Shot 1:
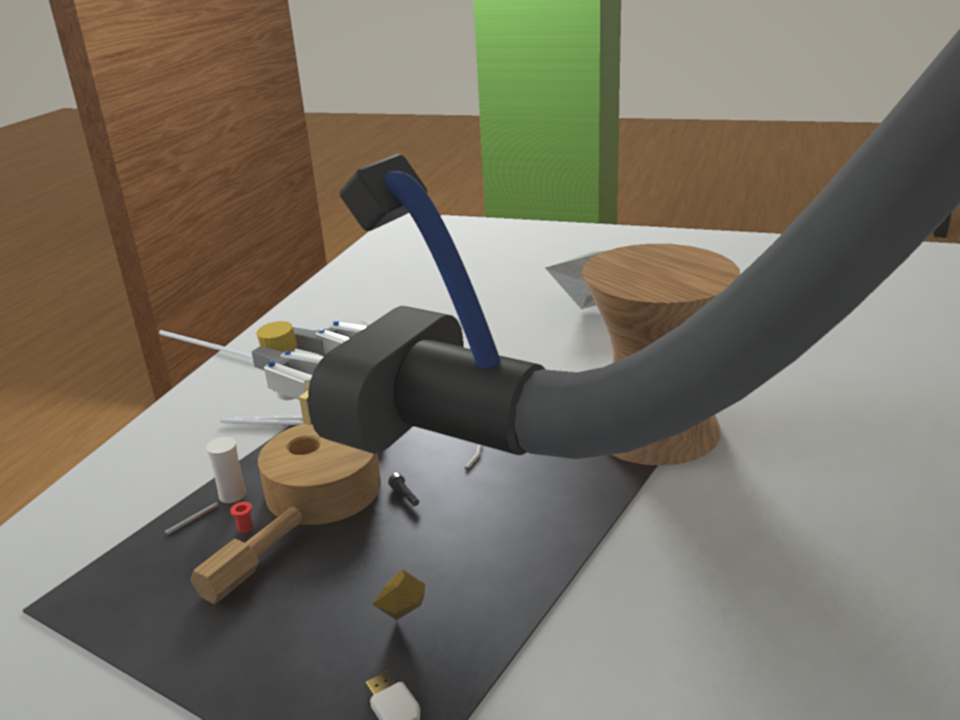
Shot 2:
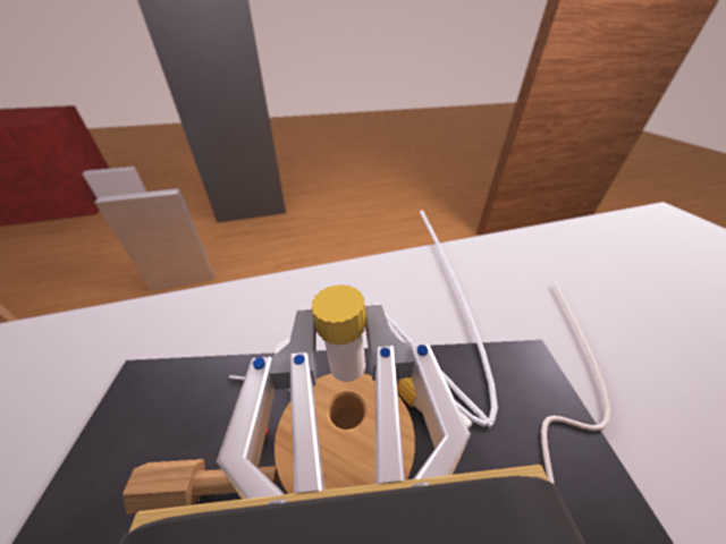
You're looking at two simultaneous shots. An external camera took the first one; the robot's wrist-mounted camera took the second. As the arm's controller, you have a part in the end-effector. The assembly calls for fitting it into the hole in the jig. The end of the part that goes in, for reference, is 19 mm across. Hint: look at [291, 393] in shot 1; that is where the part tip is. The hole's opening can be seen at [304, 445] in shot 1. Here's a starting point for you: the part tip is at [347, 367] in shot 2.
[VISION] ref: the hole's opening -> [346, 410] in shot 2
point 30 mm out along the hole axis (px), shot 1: [297, 408]
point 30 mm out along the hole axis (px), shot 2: [345, 385]
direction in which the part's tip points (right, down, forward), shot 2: [0.06, 0.77, 0.64]

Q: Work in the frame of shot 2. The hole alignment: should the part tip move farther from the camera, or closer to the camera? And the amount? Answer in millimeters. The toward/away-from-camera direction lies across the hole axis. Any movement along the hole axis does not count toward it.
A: closer, 5.5 mm
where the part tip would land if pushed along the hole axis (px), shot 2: [349, 401]
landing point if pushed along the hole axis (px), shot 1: [299, 441]

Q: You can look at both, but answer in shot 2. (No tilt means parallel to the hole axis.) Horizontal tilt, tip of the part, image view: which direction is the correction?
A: Left
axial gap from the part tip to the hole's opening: 39.3 mm
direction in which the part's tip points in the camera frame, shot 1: [0.11, 0.86, 0.50]
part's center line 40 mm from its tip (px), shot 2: [340, 317]

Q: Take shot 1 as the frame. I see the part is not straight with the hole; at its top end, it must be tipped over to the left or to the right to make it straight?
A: It must be tipped to the right.

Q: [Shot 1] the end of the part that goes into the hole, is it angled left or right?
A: right
